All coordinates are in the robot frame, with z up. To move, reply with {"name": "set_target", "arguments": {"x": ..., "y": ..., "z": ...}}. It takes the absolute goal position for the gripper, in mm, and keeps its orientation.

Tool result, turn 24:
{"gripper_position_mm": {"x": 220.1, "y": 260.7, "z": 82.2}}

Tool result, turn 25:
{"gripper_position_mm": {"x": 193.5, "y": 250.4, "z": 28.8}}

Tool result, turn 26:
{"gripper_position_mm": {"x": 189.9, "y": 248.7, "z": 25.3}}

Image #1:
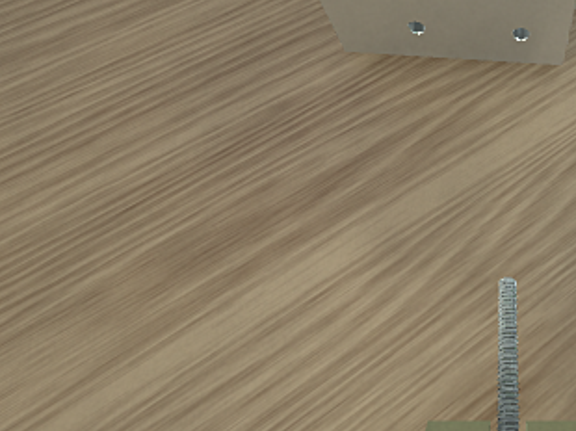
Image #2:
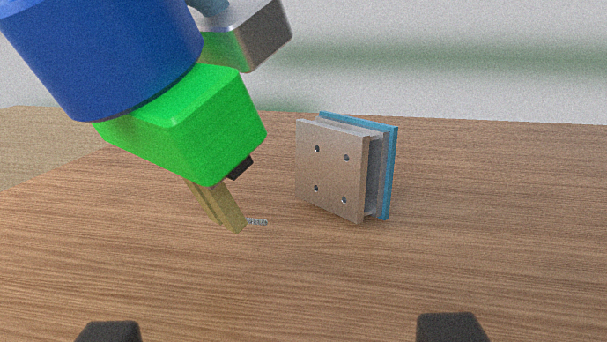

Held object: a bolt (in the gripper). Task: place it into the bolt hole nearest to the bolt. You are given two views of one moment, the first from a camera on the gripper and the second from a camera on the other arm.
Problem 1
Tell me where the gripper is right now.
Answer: {"x": 189.9, "y": 248.7, "z": 25.3}

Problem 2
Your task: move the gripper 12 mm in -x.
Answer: {"name": "set_target", "arguments": {"x": 177.9, "y": 248.7, "z": 25.3}}
